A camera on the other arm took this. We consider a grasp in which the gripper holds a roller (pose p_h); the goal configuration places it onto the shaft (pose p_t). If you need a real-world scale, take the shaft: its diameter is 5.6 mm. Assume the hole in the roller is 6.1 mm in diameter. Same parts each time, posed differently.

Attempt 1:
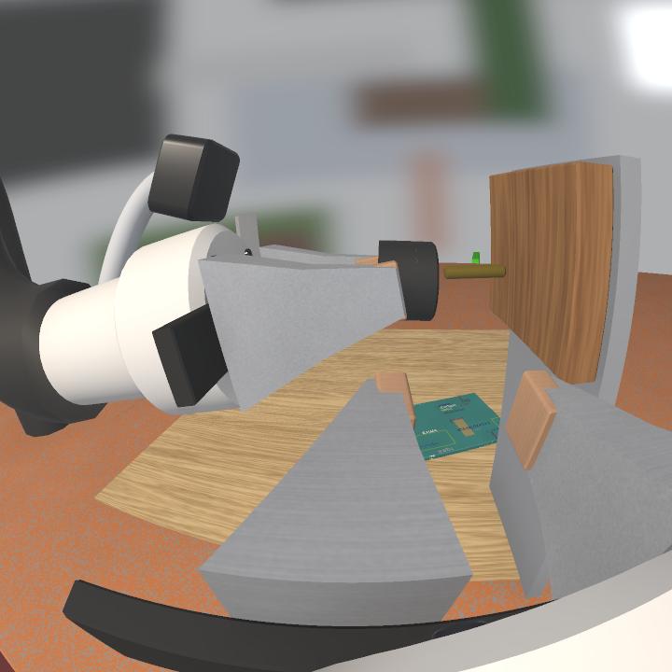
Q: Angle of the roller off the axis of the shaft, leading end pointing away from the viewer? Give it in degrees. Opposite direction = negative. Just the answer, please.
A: 0.6
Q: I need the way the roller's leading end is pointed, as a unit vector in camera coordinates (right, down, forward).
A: [1.00, 0.02, -0.06]

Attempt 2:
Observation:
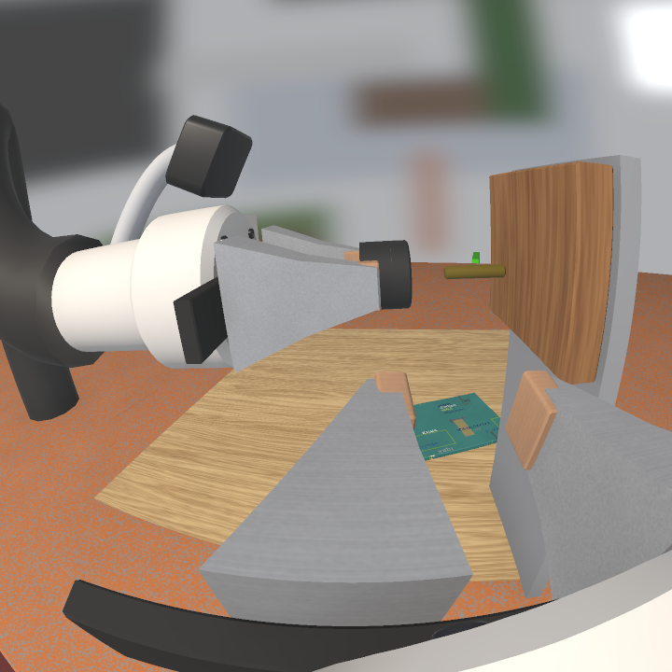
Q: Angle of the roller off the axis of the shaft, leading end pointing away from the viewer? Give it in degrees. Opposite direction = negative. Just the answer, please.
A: 0.0
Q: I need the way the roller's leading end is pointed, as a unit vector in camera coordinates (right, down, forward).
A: [1.00, -0.05, -0.08]

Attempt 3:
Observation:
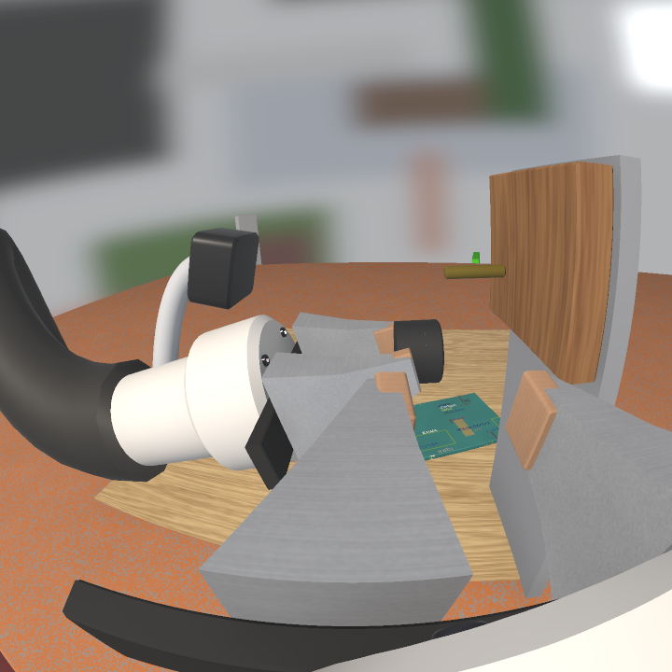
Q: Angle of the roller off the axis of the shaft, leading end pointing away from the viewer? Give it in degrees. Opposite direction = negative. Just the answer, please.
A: 0.2
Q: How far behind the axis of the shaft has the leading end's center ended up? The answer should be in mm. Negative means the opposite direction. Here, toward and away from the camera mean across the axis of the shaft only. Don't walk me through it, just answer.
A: 11.5
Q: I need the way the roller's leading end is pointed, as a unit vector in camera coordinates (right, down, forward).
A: [1.00, -0.05, -0.07]

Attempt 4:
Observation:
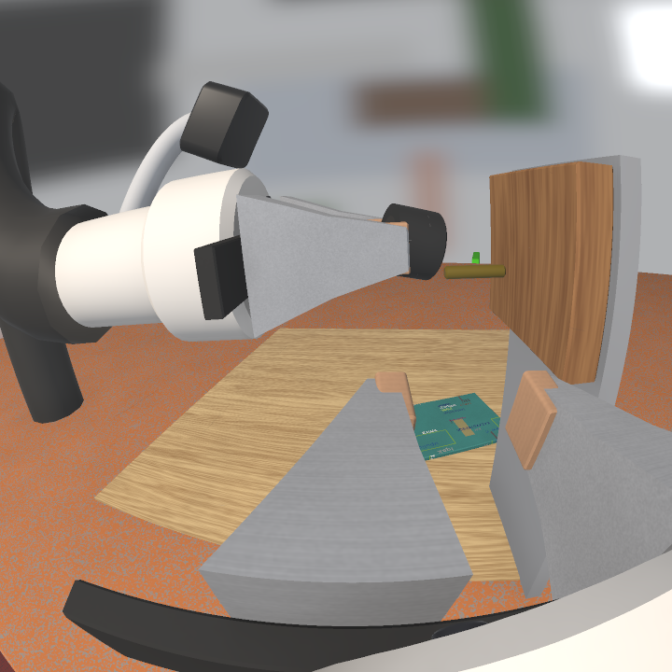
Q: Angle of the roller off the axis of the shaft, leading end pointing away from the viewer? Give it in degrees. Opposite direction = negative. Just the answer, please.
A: 15.7
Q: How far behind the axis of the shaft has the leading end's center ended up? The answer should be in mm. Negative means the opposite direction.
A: -1.6
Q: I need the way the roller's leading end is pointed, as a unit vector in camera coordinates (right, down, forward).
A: [0.97, 0.10, 0.22]

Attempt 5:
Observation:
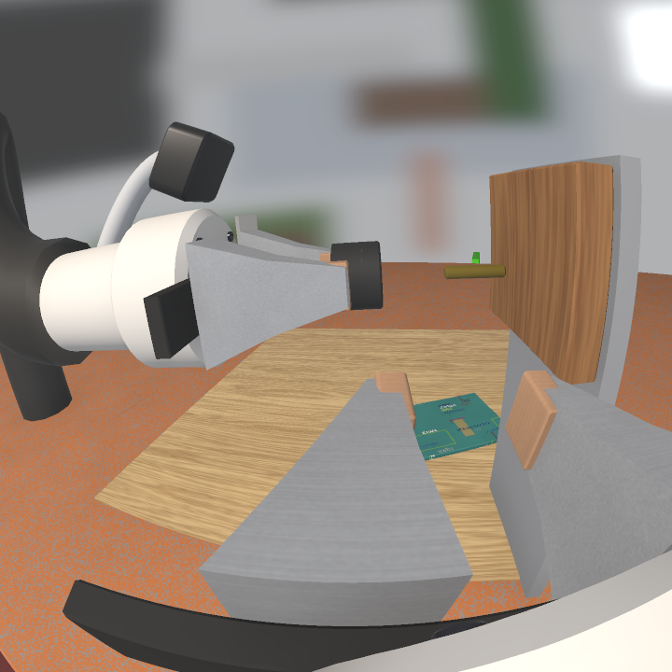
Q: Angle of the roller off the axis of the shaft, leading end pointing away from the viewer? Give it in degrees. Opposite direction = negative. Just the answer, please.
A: 0.0
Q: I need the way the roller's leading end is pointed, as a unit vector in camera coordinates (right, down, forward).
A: [1.00, -0.05, -0.08]

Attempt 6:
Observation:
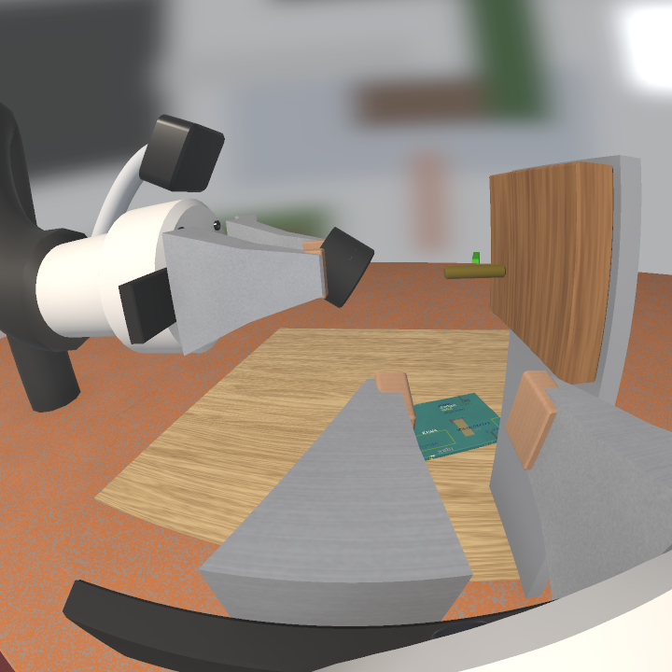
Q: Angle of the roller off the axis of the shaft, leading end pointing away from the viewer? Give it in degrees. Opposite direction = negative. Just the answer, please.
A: 6.6
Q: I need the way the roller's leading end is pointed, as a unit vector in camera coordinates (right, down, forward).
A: [0.86, 0.51, 0.10]

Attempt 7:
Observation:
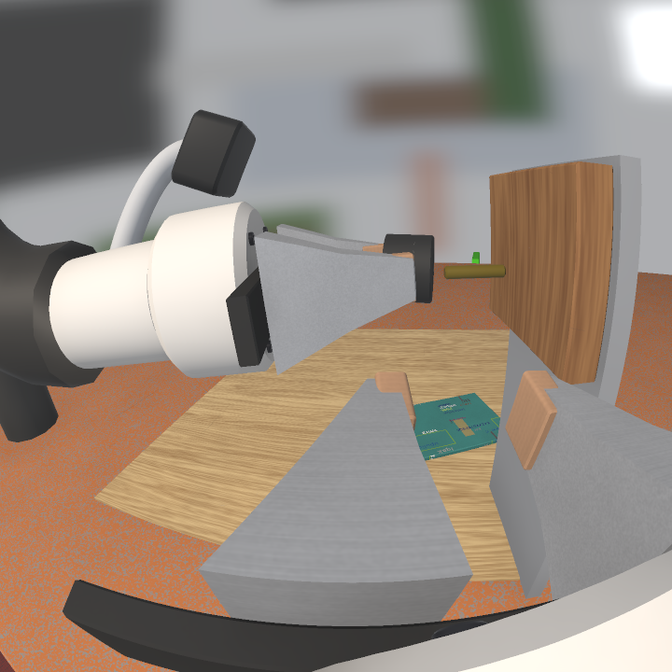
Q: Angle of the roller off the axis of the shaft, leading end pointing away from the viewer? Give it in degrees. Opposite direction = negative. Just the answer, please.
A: -10.5
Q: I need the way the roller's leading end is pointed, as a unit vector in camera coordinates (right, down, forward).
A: [0.97, 0.06, -0.25]

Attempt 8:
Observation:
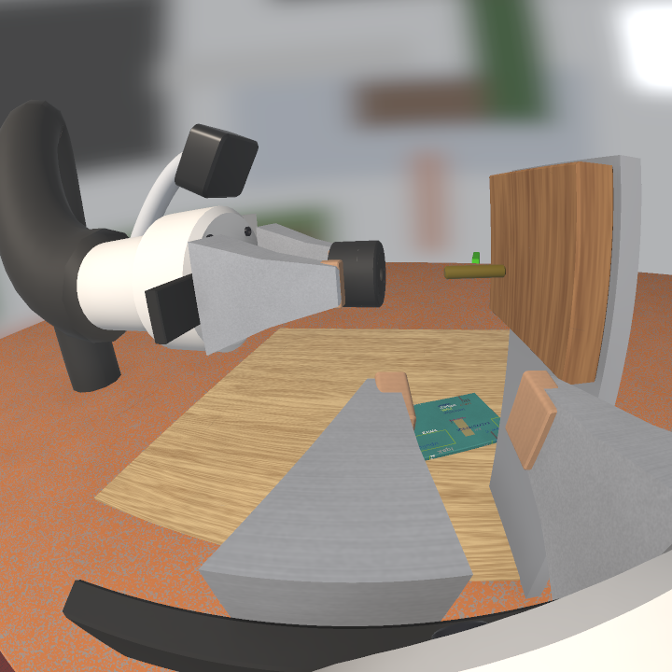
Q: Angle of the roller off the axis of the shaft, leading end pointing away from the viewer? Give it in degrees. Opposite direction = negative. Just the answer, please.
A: -10.4
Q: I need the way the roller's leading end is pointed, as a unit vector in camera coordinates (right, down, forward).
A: [0.97, 0.02, -0.25]
